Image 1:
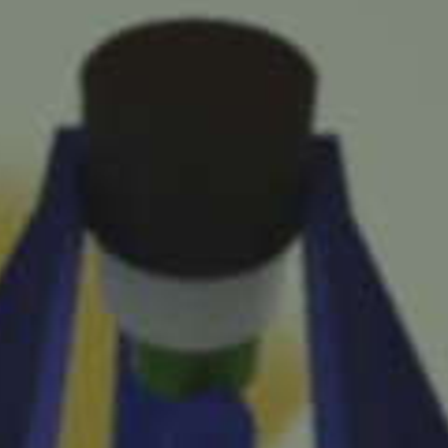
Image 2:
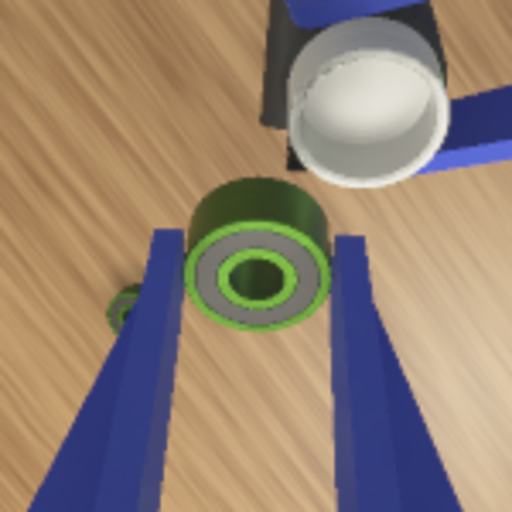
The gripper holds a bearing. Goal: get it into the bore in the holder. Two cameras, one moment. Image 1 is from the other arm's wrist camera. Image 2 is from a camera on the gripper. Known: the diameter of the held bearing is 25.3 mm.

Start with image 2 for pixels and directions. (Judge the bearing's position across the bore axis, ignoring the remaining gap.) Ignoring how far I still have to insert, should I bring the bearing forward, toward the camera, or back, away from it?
I should bring it forward.
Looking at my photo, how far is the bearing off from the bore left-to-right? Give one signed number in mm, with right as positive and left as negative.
-21 mm
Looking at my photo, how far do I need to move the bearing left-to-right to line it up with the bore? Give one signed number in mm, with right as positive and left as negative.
+21 mm
